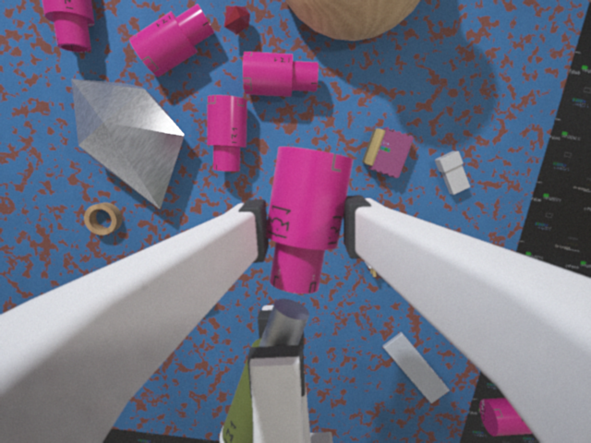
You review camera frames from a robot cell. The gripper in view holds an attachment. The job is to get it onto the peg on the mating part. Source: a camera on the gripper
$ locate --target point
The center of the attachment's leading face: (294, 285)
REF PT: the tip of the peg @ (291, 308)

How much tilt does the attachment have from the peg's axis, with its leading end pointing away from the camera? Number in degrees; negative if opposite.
-4.8
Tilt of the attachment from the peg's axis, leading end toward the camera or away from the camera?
Toward
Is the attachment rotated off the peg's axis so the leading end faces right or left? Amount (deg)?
10.4° right
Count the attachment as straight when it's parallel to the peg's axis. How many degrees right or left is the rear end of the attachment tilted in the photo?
10.4° left.
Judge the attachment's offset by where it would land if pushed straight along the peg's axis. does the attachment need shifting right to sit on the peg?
yes
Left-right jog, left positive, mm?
-2.6 mm
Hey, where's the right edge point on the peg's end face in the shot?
(309, 315)
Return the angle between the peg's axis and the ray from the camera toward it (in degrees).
63.0
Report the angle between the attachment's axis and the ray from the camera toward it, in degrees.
71.9
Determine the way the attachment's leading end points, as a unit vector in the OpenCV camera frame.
[-0.16, 0.98, 0.11]
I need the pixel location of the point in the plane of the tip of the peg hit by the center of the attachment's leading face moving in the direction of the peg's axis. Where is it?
(286, 305)
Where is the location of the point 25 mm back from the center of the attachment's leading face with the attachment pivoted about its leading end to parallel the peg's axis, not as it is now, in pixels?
(314, 230)
